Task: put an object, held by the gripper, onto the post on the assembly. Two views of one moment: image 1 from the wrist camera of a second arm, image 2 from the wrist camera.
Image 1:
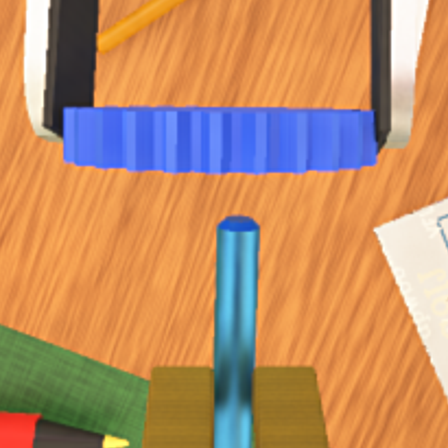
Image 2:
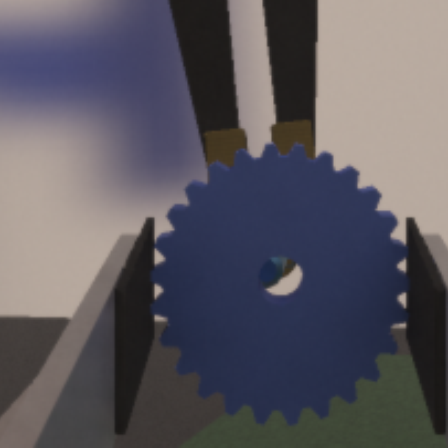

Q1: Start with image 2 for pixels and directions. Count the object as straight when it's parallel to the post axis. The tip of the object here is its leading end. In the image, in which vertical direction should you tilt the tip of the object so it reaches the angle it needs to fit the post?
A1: Down
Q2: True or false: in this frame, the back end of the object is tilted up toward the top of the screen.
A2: False
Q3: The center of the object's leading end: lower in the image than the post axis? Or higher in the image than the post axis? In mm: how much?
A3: 0 mm
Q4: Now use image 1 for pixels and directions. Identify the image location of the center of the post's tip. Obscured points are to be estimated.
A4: (238, 218)
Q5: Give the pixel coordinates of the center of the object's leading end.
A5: (219, 159)
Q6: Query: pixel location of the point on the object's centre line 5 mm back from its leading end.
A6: (220, 127)
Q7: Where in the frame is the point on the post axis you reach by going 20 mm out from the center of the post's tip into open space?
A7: (243, 90)
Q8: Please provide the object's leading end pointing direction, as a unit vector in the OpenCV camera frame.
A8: [-0.01, 1.00, 0.06]
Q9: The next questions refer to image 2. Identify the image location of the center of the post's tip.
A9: (265, 270)
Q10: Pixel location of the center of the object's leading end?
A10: (280, 272)
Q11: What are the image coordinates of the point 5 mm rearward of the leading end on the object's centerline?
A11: (280, 277)
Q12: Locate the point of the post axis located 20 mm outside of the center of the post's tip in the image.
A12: (260, 279)
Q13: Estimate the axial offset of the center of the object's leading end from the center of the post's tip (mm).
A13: 9
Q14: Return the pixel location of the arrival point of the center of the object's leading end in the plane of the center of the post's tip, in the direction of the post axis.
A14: (281, 268)
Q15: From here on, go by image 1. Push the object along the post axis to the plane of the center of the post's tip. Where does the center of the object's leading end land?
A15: (218, 218)
